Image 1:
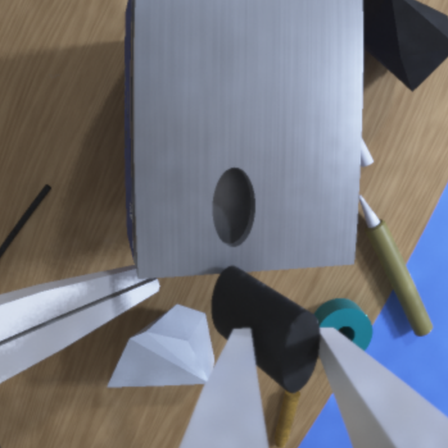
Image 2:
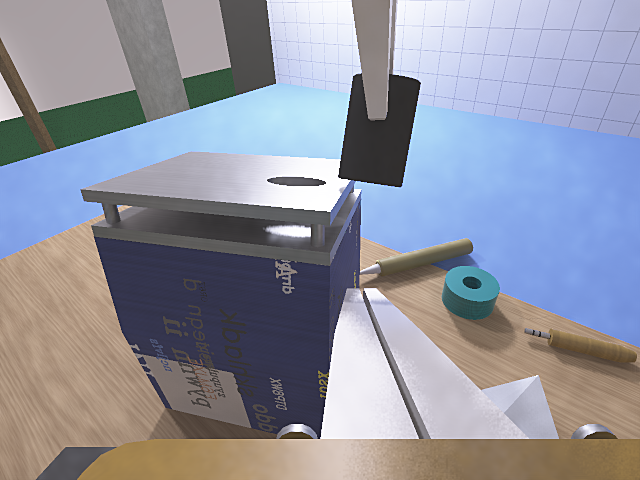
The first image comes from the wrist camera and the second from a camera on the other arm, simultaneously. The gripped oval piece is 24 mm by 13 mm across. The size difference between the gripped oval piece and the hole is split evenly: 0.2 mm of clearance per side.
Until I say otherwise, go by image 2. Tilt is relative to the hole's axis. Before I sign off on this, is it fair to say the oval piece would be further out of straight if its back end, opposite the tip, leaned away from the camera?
Yes
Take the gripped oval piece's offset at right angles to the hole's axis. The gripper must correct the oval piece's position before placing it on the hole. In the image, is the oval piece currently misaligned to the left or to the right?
To the right
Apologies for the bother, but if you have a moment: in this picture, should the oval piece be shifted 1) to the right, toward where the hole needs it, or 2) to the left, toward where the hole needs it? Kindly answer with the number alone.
2
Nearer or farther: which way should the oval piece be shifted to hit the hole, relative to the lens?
Farther
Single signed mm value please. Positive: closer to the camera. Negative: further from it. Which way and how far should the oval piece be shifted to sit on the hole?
-8
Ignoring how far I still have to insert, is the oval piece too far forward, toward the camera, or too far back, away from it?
It's too far forward.
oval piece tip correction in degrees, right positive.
7.8
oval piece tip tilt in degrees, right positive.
-7.8
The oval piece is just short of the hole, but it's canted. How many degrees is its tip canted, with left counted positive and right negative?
+7.8°
